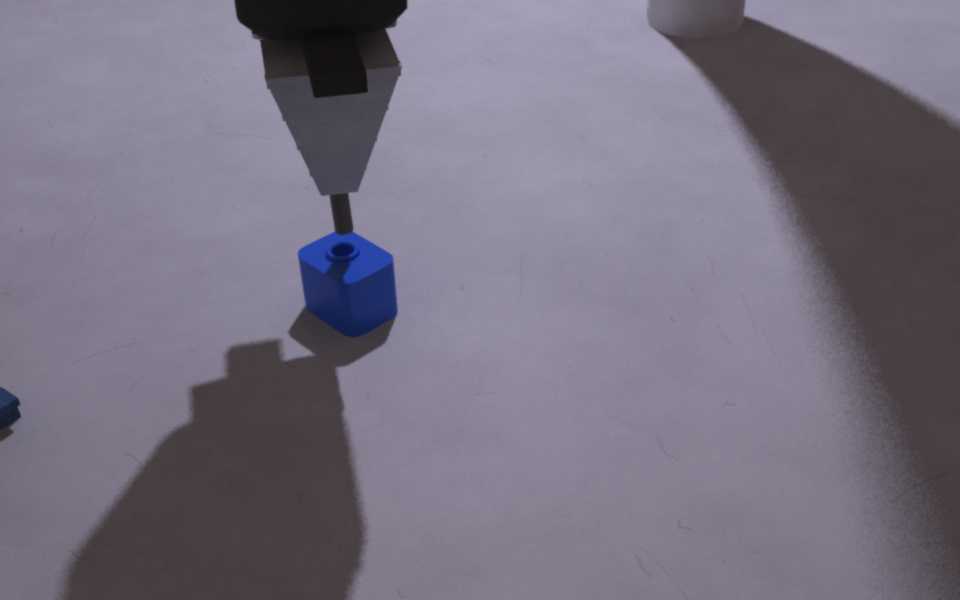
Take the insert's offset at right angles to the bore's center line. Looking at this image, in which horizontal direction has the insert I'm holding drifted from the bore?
To the right.
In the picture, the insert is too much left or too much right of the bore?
Too much right
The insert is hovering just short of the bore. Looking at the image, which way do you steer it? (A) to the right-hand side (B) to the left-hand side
B
